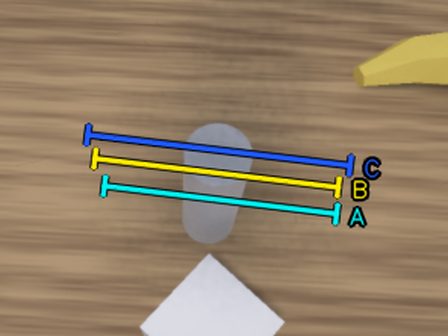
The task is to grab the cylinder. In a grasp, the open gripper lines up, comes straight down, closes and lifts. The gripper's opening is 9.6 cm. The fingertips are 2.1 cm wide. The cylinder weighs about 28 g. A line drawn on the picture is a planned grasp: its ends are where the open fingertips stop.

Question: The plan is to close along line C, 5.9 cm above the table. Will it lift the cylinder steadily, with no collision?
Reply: Yes.
